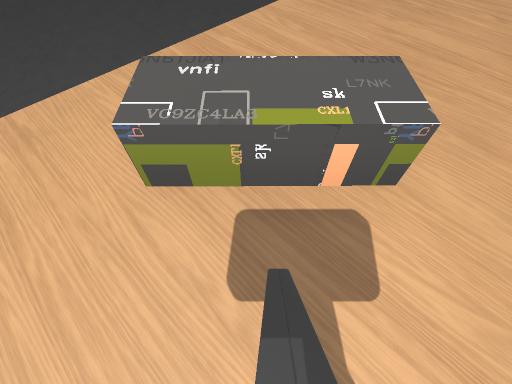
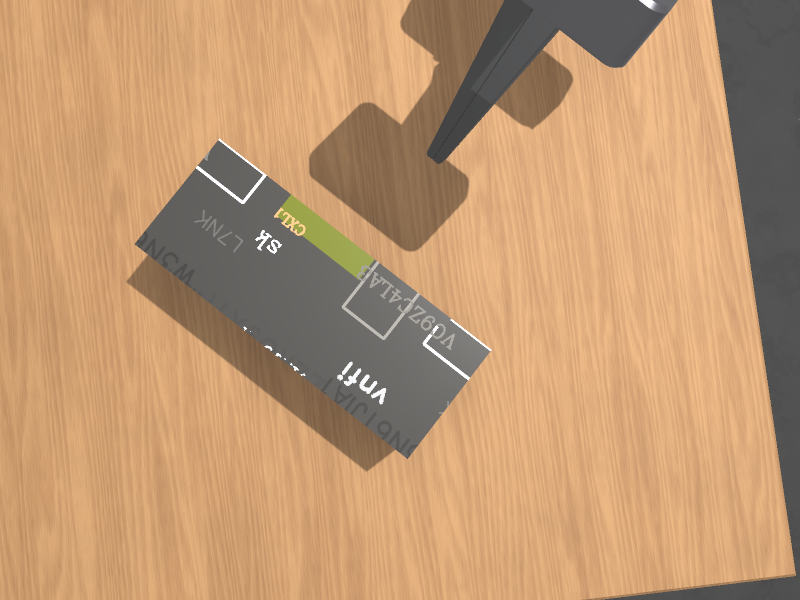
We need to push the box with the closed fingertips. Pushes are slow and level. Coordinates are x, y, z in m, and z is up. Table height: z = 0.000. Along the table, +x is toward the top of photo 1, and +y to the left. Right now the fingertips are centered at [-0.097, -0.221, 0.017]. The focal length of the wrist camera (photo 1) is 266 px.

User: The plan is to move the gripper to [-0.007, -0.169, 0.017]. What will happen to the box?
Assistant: It slides, and turns clockwise by about 20° (seen from above).

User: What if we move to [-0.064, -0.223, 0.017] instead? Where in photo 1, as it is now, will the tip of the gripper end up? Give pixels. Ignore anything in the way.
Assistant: [278, 209]

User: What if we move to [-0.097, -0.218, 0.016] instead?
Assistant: [268, 275]

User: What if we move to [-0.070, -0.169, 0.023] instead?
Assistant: [167, 213]
